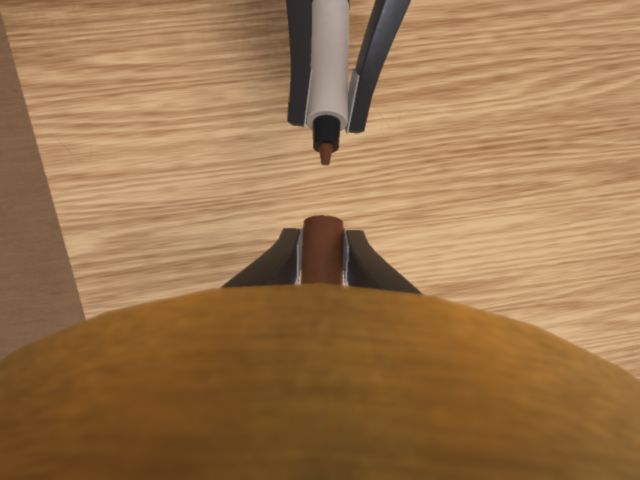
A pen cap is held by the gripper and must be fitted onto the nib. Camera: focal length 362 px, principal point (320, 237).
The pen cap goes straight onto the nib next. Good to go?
Yes. It's lined up and straight, so guide it straight on.
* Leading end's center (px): (323, 222)
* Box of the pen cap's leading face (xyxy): [303, 215, 343, 228]
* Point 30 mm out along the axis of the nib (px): (323, 226)

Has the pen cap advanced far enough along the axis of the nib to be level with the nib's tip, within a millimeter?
No
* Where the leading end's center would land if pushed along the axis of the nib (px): (325, 163)
